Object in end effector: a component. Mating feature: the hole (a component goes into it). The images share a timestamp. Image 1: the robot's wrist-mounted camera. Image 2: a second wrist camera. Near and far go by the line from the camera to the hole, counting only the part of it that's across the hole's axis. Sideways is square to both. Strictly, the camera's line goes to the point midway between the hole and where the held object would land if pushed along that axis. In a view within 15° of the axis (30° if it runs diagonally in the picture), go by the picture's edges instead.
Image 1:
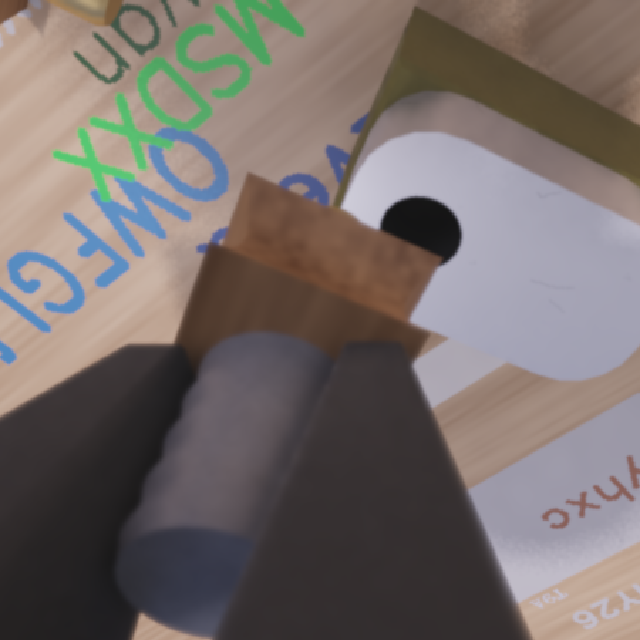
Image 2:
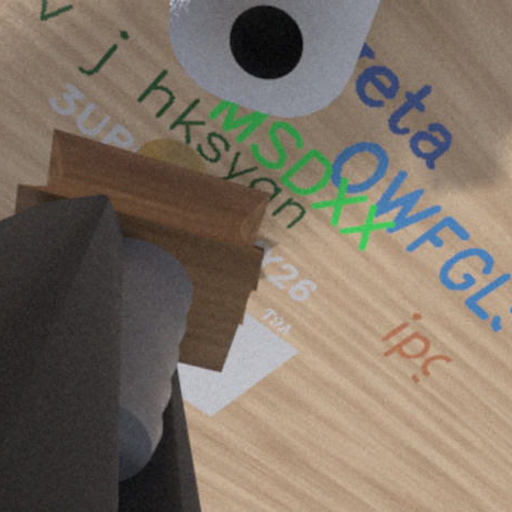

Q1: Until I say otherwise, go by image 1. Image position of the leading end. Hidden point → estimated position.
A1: (330, 241)
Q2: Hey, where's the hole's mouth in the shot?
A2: (420, 233)
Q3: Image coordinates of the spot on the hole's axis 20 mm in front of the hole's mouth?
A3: (409, 304)
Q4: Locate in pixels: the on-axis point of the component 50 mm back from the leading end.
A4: (209, 581)
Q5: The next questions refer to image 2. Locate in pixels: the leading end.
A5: (171, 168)
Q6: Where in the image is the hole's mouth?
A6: (266, 43)
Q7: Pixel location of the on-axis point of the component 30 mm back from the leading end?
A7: (126, 298)
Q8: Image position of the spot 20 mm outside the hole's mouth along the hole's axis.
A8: (252, 90)
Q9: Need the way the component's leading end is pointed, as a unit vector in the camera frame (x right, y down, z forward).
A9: [-0.01, -0.63, 0.78]
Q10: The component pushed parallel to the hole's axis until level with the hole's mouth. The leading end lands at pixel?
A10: (202, 96)
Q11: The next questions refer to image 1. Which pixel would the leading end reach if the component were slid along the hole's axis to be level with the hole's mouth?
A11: (360, 152)
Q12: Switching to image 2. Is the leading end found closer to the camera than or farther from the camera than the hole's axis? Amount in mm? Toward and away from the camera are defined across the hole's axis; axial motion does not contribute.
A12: Farther, 13.3 mm
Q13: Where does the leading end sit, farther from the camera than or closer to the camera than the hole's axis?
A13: Farther
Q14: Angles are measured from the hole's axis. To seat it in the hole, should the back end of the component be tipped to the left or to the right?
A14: left
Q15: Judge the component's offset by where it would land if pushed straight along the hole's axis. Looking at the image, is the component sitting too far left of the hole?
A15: Yes
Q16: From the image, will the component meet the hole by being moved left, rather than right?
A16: No
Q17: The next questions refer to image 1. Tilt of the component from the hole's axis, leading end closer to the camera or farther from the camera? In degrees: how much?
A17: Closer, 2 degrees
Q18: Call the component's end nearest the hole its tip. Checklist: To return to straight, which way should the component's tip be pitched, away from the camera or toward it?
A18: The tip should be pitched 2° away from the camera.
